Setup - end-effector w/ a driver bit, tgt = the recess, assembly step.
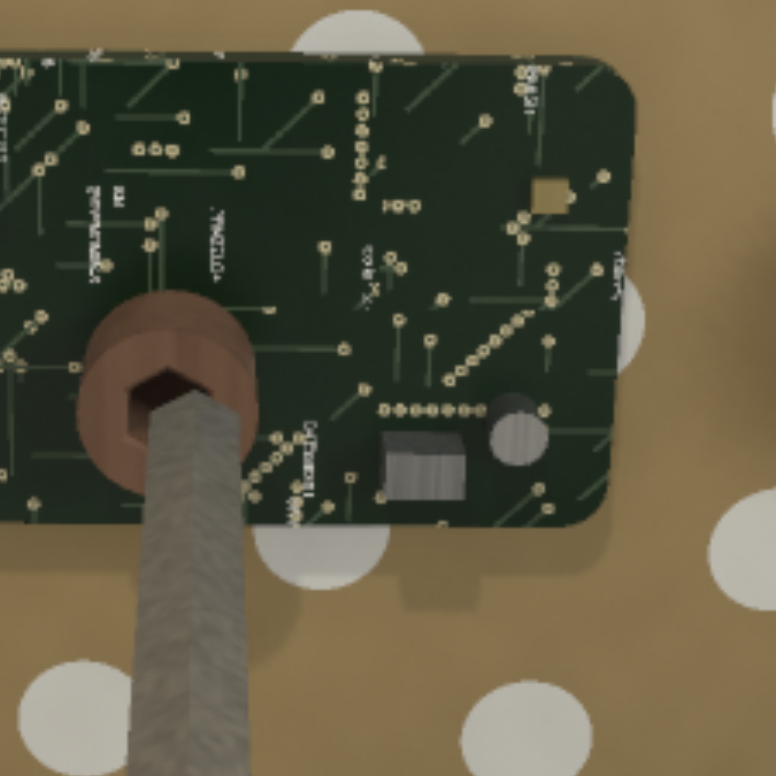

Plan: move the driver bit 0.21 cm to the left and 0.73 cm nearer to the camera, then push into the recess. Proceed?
Not yet. That move goes the wrong way. Swing the driver bit's tail end 2 degrees nearer to the camera, pivoting on its tip. Move the driver bit 0.21 cm to the left and 0.73 cm further from the camera. Then push it straight in.
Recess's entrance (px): (167, 415)
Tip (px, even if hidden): (194, 433)
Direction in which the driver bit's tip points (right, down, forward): [-0.01, -0.32, 0.95]
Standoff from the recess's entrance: 2.00 cm
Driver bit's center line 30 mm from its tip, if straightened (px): (190, 651)
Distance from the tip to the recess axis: 0.75 cm
